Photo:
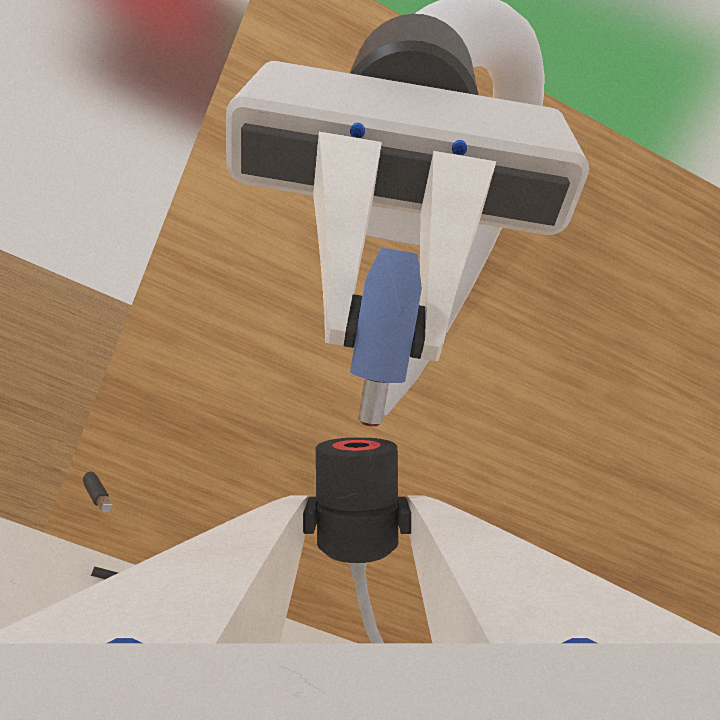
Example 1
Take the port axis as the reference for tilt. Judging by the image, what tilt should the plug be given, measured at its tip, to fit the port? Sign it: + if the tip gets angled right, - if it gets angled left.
10°

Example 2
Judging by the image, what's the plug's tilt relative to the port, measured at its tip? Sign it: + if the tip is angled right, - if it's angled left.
-10°

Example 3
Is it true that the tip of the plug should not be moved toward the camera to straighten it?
No

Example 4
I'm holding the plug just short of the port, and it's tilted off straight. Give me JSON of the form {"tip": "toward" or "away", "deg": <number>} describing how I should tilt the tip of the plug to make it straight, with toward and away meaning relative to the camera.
{"tip": "toward", "deg": 5}

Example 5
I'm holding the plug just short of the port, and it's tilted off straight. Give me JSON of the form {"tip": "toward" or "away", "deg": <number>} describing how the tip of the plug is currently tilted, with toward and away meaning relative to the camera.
{"tip": "away", "deg": 5}

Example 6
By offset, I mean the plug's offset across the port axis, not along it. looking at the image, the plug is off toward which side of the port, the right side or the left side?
the right side

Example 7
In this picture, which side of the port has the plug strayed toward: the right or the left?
It has strayed toward the right.
